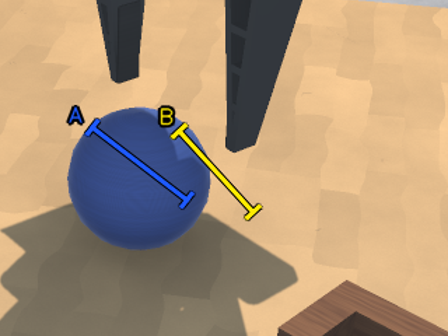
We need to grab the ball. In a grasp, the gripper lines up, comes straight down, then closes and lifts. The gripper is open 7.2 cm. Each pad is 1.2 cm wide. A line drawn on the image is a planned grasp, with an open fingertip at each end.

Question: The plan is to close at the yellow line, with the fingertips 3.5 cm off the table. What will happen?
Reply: A finger catches its edge, and pushes it aside.
